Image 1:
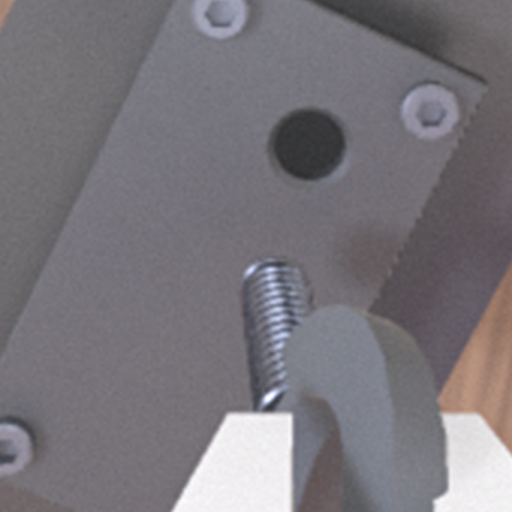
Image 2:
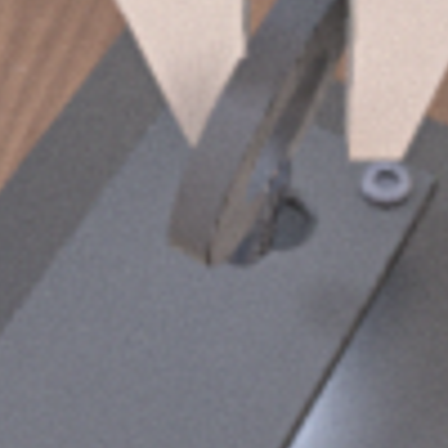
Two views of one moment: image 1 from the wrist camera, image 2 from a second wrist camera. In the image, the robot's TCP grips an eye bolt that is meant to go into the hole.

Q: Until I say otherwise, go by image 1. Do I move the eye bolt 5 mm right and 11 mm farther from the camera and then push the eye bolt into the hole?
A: Not yet. That move goes the wrong way. Swing the eye bolt's rear end 5 degrees left and 9 degrees closer to the camera, pivoting on its leading end. Move the eye bolt 5 mm right and 11 mm closer to the camera. Then push it straight in.
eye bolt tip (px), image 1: (274, 285)
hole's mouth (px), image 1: (310, 148)
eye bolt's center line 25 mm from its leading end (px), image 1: (306, 472)
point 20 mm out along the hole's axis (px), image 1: (319, 224)
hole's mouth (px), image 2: (278, 217)
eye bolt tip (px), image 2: (240, 237)
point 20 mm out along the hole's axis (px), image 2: (281, 122)
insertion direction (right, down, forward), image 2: [-0.03, 0.54, 0.84]
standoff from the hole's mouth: 12 mm
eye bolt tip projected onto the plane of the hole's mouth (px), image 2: (240, 288)
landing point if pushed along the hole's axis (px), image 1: (273, 236)
